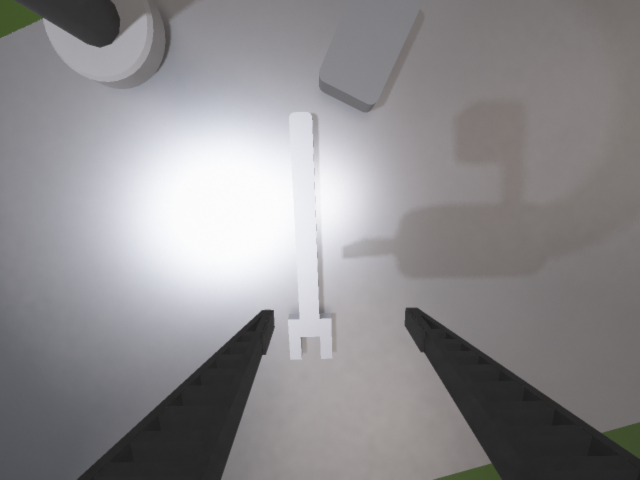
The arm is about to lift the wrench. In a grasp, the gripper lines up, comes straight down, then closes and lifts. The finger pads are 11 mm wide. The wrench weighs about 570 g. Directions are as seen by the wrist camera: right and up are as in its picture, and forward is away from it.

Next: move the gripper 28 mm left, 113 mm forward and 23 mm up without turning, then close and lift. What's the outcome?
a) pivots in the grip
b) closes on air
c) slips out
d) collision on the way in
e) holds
e

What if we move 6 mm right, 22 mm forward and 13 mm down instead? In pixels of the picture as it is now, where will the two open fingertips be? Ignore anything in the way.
[288, 327] and [402, 325]

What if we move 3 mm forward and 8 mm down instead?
[275, 330] and [402, 328]

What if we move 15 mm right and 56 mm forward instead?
[305, 297] and [400, 295]

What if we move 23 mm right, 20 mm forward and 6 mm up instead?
[314, 300] and [429, 298]

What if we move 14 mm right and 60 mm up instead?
[297, 215] and [428, 212]

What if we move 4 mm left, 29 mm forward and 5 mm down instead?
[275, 313] and [384, 311]

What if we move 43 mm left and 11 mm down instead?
[201, 338] and [331, 336]

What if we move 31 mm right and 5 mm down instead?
[327, 326] and [457, 324]
